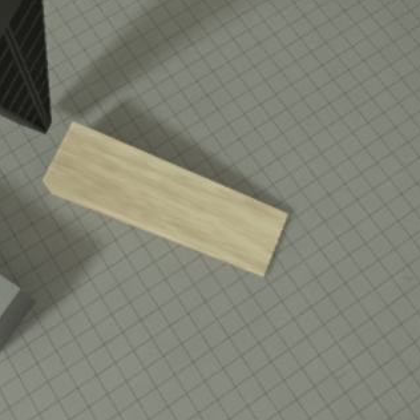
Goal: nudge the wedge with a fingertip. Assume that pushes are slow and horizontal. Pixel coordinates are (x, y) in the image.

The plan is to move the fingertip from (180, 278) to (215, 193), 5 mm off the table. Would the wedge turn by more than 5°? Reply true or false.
true
